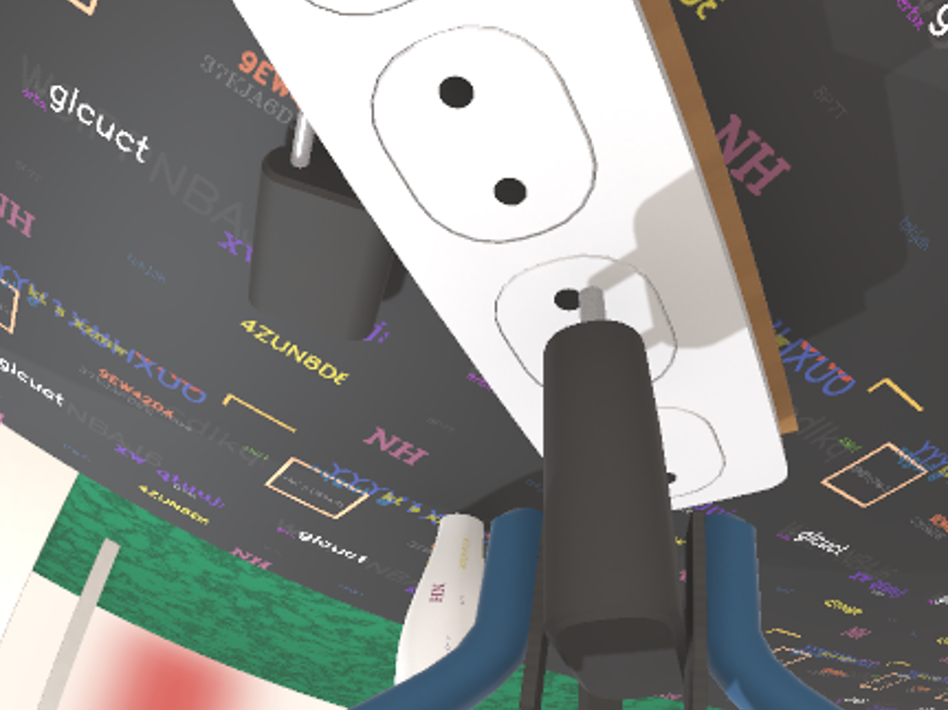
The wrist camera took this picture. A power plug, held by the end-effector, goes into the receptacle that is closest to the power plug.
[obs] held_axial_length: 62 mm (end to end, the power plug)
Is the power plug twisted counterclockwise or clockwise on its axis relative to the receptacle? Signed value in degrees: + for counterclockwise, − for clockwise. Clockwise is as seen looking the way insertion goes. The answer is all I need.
-10
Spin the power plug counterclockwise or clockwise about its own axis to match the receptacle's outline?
Counterclockwise
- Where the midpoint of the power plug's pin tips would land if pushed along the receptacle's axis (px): [600, 326]
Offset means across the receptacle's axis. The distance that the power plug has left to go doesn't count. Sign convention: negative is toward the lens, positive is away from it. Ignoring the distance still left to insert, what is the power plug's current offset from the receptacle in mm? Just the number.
-2.2
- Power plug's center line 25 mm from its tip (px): [610, 440]
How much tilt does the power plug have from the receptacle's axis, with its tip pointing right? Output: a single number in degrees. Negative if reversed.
-3
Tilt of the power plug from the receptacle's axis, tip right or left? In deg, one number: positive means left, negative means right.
3
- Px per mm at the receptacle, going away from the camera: 3.7
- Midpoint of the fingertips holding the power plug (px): [623, 522]
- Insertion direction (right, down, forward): [0.07, -0.60, 0.79]
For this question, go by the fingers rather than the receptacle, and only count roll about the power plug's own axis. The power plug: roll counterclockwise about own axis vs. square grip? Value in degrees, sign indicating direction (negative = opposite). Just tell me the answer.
10
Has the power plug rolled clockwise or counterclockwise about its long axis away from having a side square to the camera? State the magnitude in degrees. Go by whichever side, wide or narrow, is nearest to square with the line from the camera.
7° counterclockwise
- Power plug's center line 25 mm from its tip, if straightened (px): [601, 442]
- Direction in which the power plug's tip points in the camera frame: [0.01, -0.58, 0.81]
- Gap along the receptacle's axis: 1.5 mm
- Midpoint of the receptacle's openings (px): [587, 334]
